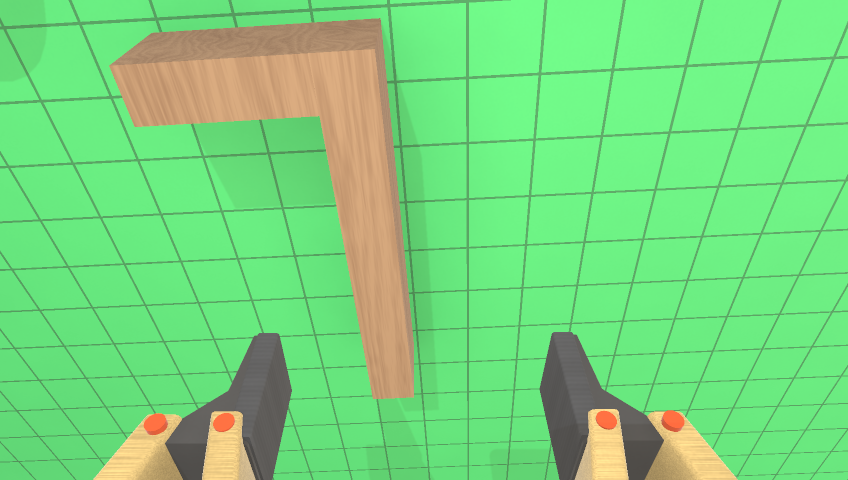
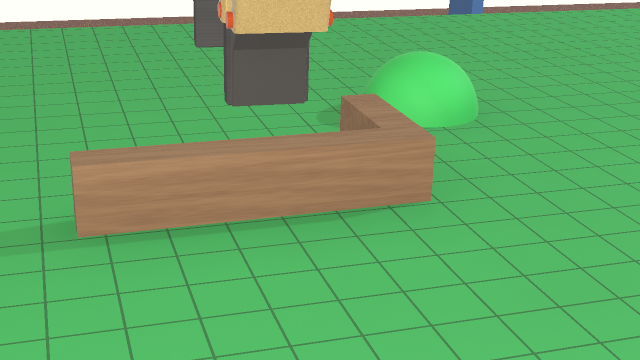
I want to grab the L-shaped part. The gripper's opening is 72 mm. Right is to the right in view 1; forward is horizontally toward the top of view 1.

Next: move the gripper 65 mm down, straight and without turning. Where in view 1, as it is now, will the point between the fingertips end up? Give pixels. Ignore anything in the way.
(416, 225)

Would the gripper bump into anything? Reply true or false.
true

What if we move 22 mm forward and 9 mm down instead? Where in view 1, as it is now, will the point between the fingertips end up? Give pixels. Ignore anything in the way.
(415, 280)

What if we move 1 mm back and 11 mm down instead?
(416, 333)
